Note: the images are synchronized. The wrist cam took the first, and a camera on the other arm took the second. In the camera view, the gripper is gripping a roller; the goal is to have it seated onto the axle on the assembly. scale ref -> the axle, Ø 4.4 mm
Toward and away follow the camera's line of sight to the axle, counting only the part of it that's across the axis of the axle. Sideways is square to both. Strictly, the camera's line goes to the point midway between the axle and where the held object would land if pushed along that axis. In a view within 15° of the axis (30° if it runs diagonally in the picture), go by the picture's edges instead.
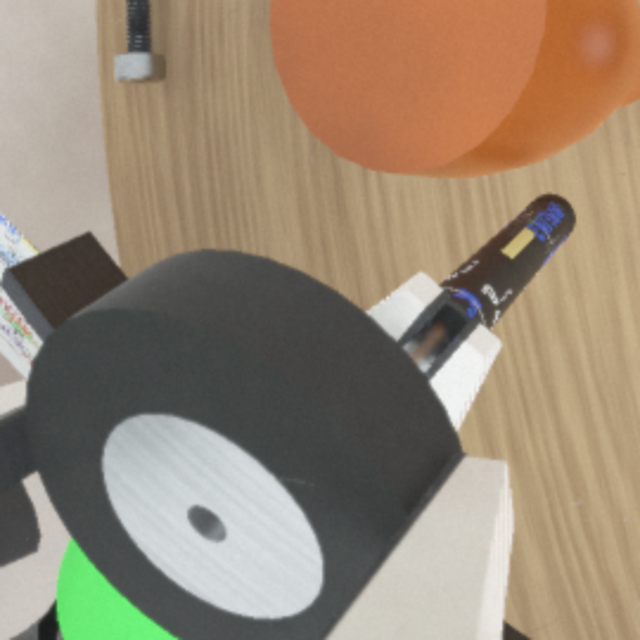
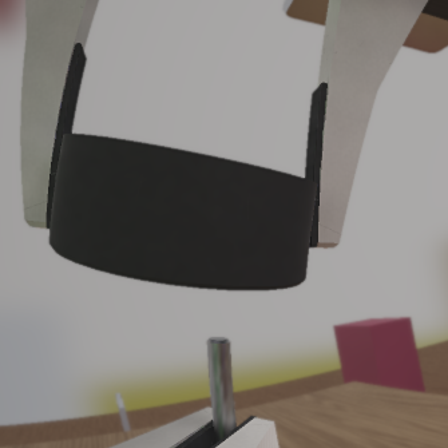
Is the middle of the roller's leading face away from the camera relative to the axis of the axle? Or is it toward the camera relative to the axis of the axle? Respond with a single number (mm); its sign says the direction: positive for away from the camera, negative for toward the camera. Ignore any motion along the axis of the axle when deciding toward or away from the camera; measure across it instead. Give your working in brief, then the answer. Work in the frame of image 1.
Image 1: leading end at (274, 438), axle at (375, 399)
Image 2: leading end at (177, 263), axle at (218, 338)
Let g be the gap along the axis, d the offset away from image 1's camera, and s the offset downward in image 1
s ≈ -4.8 mm
In image 1 it looks 12.1 mm out along the axis: 0.6 g + 0.8 d + 0.03 s = 12.1
In image 2 it looks 12.3 mm out along the axis: 0.98 g - 0.13 d - 0.12 s = 12.3
Solving: g = 12.7 mm, d = 5.8 mm
So: +5.8
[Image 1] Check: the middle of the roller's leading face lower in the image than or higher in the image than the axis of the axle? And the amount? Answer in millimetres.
higher, 4.8 mm
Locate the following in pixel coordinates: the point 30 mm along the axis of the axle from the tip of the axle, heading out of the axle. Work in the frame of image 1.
(254, 523)
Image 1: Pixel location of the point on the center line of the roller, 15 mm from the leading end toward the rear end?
(215, 512)
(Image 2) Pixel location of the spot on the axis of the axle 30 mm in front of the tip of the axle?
(224, 167)
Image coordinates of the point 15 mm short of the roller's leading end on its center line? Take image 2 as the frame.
(187, 175)
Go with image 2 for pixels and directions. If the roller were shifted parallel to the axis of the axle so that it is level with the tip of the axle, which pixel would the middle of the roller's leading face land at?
(177, 337)
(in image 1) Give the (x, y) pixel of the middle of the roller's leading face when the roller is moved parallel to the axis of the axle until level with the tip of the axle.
(322, 395)
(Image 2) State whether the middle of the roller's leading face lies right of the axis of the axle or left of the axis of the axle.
left
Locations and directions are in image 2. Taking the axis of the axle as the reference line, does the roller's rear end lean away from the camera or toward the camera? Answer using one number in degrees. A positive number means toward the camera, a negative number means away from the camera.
+5
